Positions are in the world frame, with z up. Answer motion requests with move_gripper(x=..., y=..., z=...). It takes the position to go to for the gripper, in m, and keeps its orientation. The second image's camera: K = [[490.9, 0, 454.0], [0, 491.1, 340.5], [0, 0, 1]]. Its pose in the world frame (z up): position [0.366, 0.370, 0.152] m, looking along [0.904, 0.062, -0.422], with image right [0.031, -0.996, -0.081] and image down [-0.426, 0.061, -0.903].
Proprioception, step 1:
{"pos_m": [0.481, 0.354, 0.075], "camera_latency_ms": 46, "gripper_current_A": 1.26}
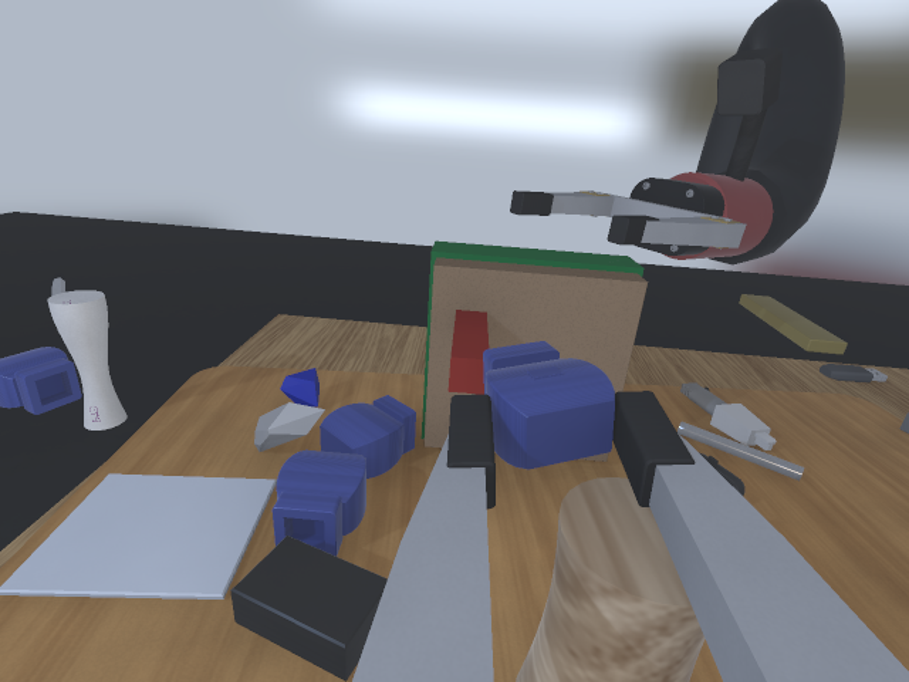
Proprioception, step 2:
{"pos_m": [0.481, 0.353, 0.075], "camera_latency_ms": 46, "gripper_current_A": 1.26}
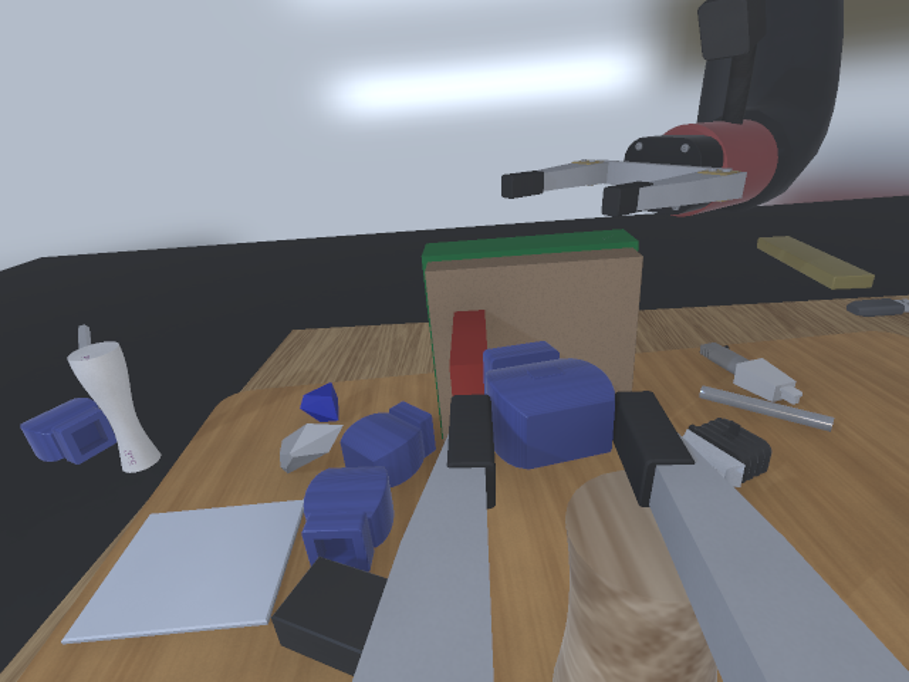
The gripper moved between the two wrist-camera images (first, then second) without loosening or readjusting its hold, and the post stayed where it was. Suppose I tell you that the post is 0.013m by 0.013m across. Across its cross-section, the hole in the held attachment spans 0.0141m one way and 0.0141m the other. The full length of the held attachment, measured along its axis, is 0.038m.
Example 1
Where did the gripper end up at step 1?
[0.481, 0.354, 0.075]
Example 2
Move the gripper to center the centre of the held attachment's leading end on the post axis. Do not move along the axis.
move_gripper(x=0.481, y=0.368, z=0.072)
